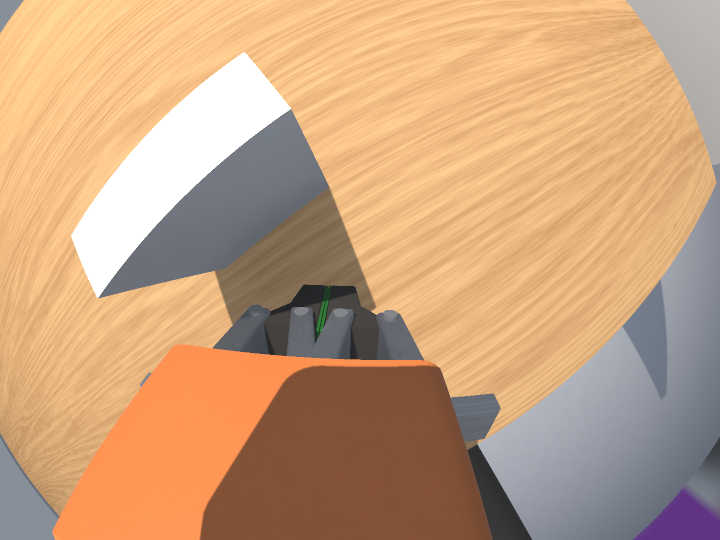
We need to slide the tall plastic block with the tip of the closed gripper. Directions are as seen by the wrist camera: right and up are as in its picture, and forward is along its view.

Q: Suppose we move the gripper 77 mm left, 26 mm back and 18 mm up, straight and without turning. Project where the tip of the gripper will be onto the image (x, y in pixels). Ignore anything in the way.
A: (131, 257)

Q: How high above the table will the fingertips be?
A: 34 mm

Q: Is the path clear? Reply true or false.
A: false
